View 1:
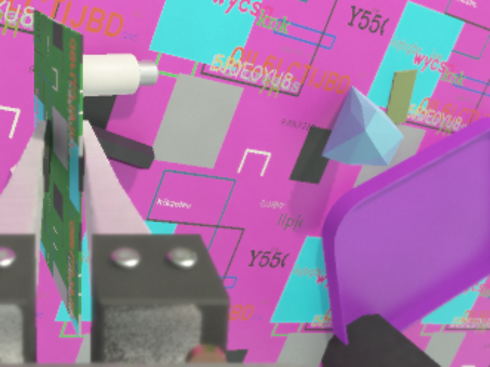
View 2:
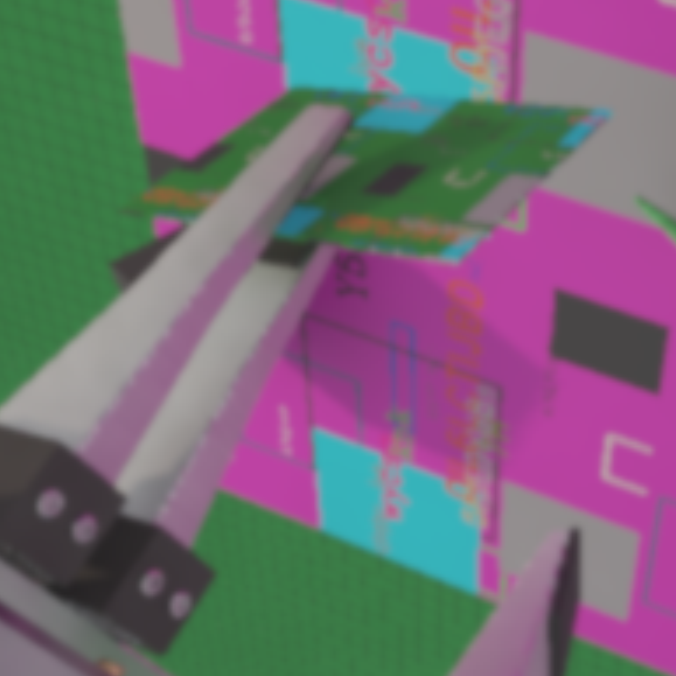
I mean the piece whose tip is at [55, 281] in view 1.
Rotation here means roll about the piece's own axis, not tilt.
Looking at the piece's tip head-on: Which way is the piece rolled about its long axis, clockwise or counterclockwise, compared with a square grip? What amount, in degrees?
Clockwise, 15.5°
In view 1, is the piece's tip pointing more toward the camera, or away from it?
Away
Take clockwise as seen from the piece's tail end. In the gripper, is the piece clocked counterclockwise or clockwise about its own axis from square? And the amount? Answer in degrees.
Counterclockwise, 15.5°
